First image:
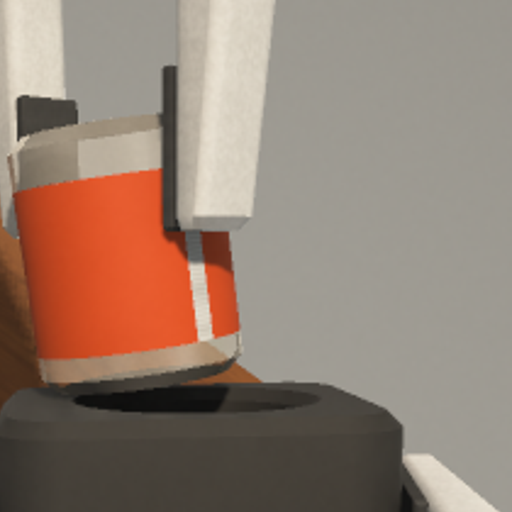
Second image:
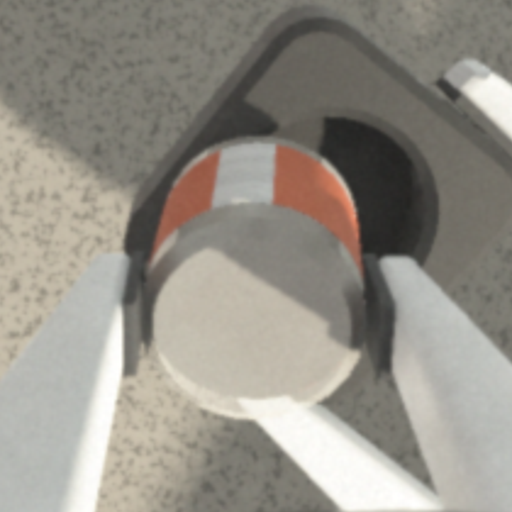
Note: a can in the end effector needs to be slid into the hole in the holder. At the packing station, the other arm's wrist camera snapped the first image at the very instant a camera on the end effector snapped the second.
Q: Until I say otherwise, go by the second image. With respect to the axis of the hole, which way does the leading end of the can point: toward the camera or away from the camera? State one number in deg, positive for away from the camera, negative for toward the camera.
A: -5
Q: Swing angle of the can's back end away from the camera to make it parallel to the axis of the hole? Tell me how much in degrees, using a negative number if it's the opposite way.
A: -5
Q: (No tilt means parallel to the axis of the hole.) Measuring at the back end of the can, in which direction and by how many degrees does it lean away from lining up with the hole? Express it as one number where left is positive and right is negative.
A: +5°
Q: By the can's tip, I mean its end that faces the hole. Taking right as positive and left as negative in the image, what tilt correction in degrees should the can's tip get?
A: -5°
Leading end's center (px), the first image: (143, 378)
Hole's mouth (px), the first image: (196, 398)
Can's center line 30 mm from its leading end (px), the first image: (113, 161)
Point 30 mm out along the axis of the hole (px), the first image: (195, 170)
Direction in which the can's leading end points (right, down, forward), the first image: [0.13, 0.97, 0.21]
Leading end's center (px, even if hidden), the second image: (259, 222)
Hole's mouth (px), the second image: (327, 217)
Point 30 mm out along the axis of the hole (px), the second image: (348, 283)
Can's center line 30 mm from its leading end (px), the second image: (252, 314)
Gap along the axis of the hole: 2.1 mm
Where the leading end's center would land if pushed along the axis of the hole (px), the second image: (258, 218)
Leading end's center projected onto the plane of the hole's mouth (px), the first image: (143, 393)
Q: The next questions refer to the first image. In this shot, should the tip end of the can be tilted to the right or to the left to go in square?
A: It should be tilted to the left.
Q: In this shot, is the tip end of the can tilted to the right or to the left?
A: It's tilted to the right.
